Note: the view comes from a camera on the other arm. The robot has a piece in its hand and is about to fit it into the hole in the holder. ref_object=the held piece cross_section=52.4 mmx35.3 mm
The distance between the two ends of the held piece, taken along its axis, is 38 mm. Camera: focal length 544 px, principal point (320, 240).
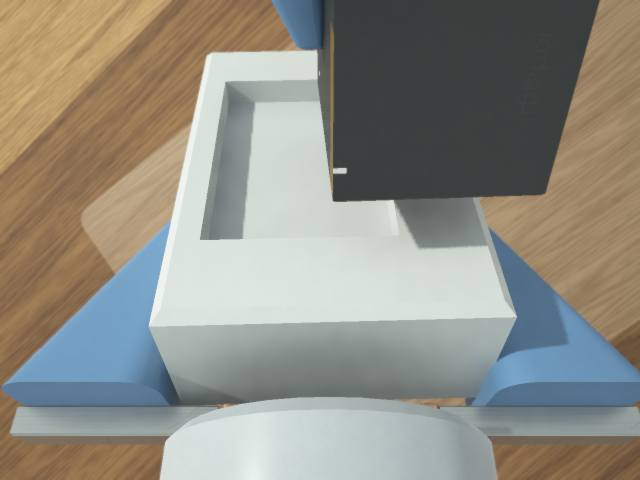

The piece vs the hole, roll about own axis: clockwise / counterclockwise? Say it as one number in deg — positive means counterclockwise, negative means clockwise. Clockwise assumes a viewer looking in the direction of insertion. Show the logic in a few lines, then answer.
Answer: Across its leading end, its midline runs from (326, 133) to (492, 128)
Matched to the hole, that would run from (326, 132) to (493, 129)
So it's rolled about 1° counterclockwise
So: +1
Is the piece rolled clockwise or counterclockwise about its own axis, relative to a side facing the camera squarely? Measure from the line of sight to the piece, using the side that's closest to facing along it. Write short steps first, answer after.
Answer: Across its leading end, its midline runs from (326, 133) to (492, 128)
Square to the camera, that would run from (327, 125) to (496, 136)
So it's rolled about 13° counterclockwise
So: Counterclockwise
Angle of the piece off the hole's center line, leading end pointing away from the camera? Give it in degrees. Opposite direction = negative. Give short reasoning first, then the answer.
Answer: If it were straight, the piece would be seen about 54° from end-on
It's seen about 65° from end-on
Its rear end leans 65 - 54 = 11° farther from the camera, so its leading end points closer to the camera
So: -11
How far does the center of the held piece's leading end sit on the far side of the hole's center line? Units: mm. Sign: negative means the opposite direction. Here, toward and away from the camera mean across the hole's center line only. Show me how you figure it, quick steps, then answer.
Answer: Leading end at (410, 130), hole at (299, 146)
Gap along the axis ≈ 9.2 mm
Pushed straight in, it lands at (405, 165)
Its miss has a component of 14.6 px closer to the camera
Scale that way ≈ 2.9 px/mm
Offset = 14.6 / 2.9 = 5.0 mm
So: -5.0
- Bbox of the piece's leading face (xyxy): [320, 82, 539, 202]
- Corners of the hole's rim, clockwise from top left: (225, 81), (372, 78), (399, 235), (199, 240)
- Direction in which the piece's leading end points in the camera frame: [0.01, 0.80, 0.60]
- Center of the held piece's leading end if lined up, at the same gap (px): (298, 112)
